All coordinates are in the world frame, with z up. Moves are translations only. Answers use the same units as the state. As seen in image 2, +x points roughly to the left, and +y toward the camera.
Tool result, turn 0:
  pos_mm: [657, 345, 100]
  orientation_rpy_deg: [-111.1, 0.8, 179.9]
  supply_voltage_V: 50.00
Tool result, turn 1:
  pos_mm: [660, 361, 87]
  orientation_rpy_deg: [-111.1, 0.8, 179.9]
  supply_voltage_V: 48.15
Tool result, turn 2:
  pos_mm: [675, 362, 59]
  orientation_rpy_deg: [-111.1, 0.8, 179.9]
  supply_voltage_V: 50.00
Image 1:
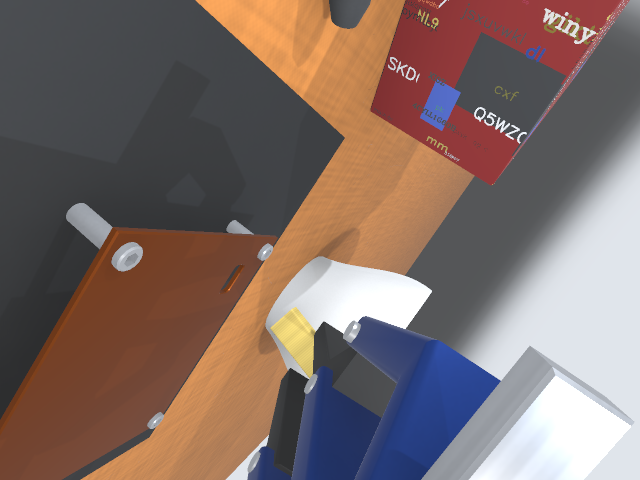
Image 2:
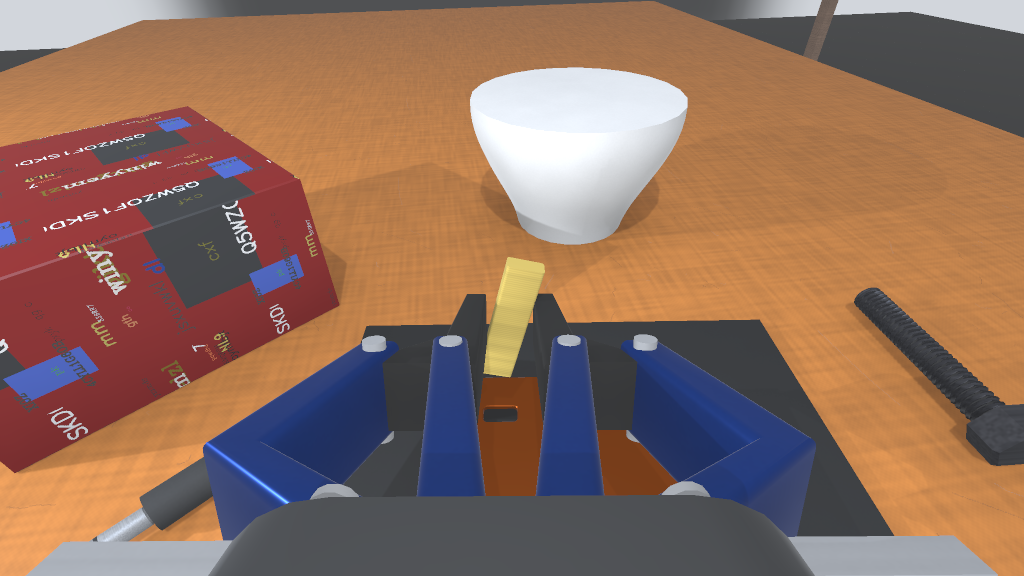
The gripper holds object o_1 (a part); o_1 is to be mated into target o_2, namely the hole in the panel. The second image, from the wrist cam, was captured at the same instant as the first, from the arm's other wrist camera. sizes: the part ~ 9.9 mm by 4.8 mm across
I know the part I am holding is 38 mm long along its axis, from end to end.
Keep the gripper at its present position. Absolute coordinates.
[675, 362, 59]
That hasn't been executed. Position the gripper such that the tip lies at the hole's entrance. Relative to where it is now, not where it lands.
[-1, 0, -22]
